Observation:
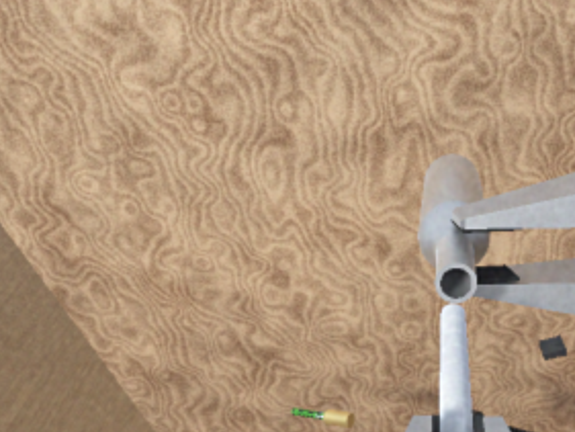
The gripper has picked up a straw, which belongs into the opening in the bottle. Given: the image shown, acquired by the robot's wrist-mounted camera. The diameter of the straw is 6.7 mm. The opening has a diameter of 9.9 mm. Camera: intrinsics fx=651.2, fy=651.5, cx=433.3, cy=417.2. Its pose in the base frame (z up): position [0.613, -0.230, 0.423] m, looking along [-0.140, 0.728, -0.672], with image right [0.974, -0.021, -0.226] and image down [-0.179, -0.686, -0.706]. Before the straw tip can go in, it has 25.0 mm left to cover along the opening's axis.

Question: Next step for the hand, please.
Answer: It's lined up and straight, so slide it straight in.

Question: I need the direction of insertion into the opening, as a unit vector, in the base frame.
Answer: [-0.01, 0.98, -0.20]

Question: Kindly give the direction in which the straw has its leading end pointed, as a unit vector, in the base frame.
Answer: [-0.01, 0.98, -0.20]

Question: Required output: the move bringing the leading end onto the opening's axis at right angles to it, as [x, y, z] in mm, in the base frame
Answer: [1.1, -0.1, -0.3]
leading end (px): (453, 315)
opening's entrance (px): (456, 283)
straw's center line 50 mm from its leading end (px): (455, 409)
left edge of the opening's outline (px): (440, 284)
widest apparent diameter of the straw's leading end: 24 px
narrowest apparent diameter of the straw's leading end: 22 px
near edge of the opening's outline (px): (455, 267)
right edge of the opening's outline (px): (472, 282)
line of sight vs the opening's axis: 20°
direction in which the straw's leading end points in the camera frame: [0.01, -0.53, 0.85]
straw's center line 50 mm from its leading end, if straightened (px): (455, 409)
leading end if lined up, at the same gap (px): (457, 315)
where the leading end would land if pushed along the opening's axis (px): (452, 283)
